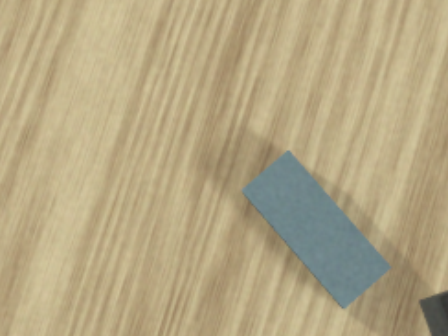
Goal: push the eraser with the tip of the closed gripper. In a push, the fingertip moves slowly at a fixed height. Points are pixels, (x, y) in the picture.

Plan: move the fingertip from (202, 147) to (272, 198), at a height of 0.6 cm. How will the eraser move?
It slides along with almost no turn.

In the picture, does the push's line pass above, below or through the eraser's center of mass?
Through it

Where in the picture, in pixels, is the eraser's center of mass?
(315, 230)

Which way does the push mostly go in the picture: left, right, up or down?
right
